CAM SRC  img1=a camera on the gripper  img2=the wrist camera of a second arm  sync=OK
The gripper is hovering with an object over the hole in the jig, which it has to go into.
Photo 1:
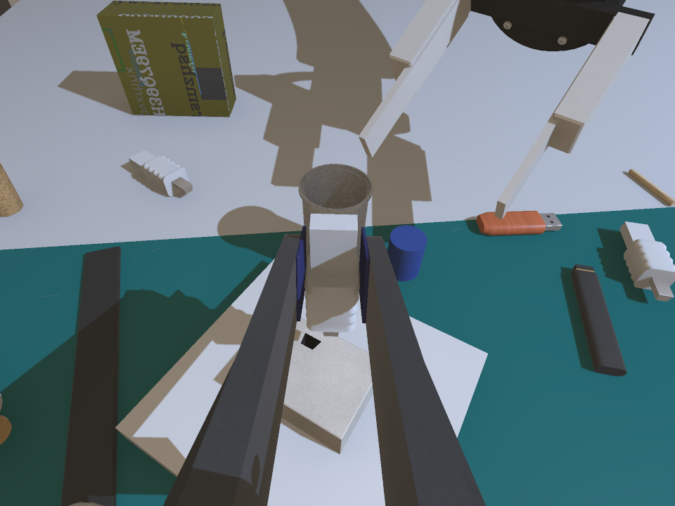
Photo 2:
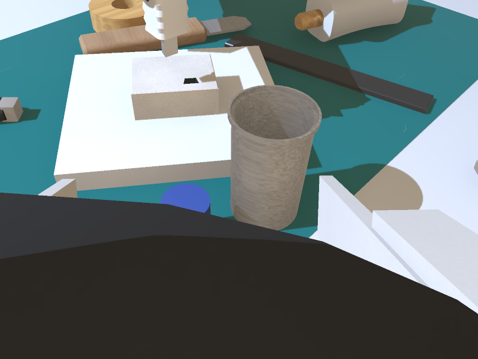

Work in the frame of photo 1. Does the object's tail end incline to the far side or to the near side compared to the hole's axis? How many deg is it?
0 deg
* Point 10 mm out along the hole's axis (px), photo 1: (309, 328)
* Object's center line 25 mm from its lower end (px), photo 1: (332, 291)
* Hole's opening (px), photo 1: (309, 341)
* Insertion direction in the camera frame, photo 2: [-0.04, 0.71, 0.70]

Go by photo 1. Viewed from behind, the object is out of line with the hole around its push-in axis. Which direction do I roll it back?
Clockwise

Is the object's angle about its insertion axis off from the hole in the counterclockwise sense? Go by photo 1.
Yes.
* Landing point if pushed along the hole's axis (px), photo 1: (330, 352)

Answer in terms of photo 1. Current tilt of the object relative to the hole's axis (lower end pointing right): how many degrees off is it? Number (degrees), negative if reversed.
0

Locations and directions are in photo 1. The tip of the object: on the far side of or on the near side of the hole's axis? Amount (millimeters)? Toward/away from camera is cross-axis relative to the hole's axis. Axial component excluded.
5 mm to the near side

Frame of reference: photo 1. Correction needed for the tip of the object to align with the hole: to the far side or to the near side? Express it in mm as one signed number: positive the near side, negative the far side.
-5
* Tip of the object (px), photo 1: (331, 331)
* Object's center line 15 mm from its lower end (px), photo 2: (166, 24)
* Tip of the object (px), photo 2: (169, 53)
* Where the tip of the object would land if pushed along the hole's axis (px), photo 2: (171, 82)
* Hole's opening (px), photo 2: (190, 80)
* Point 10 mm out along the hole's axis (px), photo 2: (189, 63)
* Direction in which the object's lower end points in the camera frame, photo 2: [-0.04, 0.71, 0.70]
